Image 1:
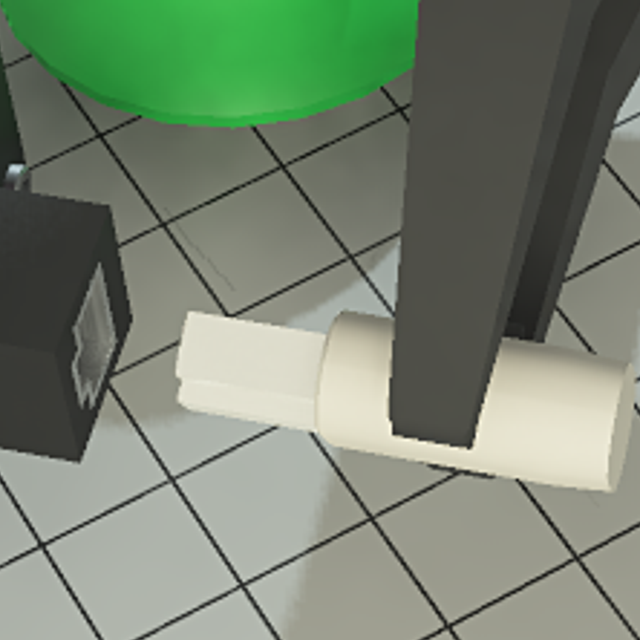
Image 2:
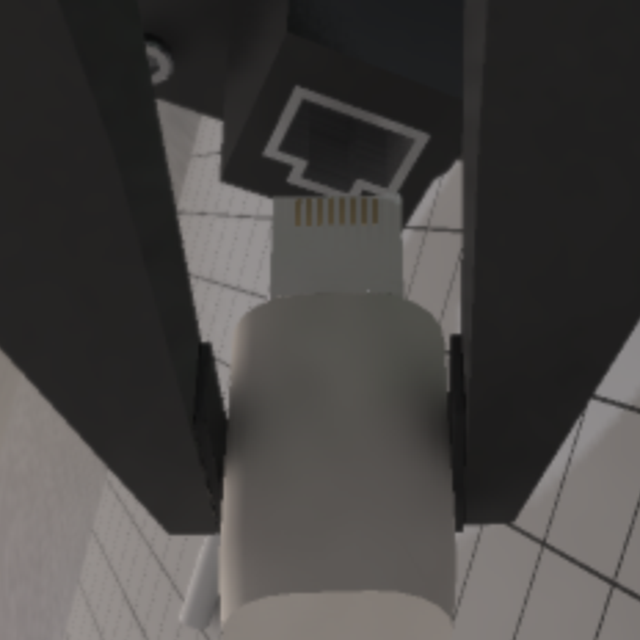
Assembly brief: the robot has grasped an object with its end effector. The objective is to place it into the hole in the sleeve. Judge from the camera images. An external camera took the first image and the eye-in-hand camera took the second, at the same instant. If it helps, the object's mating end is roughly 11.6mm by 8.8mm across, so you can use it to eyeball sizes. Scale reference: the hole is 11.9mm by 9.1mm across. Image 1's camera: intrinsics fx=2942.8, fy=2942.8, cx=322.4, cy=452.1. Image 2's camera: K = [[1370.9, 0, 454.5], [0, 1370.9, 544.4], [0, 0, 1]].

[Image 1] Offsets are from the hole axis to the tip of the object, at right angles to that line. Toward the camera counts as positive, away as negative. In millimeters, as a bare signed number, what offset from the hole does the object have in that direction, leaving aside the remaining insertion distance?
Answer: 0.7
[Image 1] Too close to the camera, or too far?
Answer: Too close.
